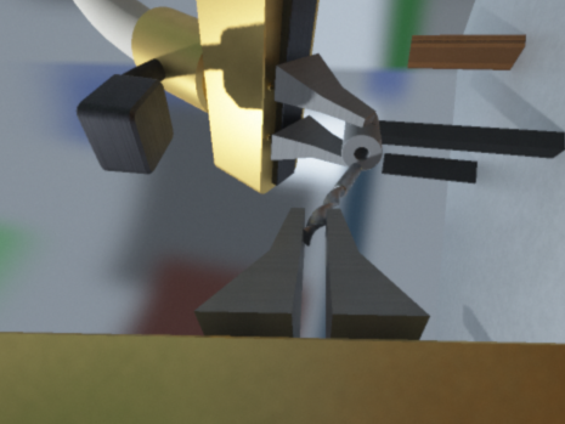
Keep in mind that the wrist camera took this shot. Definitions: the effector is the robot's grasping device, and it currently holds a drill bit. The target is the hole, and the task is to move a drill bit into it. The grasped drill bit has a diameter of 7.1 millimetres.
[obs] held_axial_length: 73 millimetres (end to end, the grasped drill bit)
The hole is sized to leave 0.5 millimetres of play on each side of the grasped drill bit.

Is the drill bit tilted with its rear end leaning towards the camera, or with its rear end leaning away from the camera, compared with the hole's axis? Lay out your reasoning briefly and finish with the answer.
Leading end at (356, 168)
50 mm back along its center line: (327, 207)
If it were straight, that would be at (353, 229)
The difference has a component of 17.3 px towards the camera
At about 1.78 px/mm, that's 17.3 / 1.78 = 9.7 mm
Its rear end leans asin(9.7 / 50) = 11° that way, so its leading end points away from the camera
So: towards
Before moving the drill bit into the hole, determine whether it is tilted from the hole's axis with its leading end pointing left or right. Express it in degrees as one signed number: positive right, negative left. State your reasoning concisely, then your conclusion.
Leading end at (356, 168)
50 mm back along its center line: (327, 207)
If it were straight, that would be at (353, 229)
The difference has a component of 26.4 px left
At about 2.36 px/mm, that's 26.4 / 2.36 = 11.2 mm
Its rear end leans asin(11.2 / 50) = 13° that way, so its leading end points right
So: 13
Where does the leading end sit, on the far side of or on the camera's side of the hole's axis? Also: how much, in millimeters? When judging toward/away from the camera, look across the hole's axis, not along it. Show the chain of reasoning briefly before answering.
Leading end at (356, 168), hole at (361, 153)
Gap along the axis ≈ 2.0 mm
Pushed straight in, it lands at (356, 166)
Its miss has a component of 12.8 px away from the camera
Scale that way ≈ 1.56 px/mm
Offset = 12.8 / 1.56 = 8.2 mm
So: far side, 8.2 mm
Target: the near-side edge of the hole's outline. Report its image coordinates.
(361, 147)
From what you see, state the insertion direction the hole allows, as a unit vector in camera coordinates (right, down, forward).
[0.13, -0.61, 0.78]
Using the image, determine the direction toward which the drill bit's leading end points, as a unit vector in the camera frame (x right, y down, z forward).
[0.36, -0.42, 0.83]
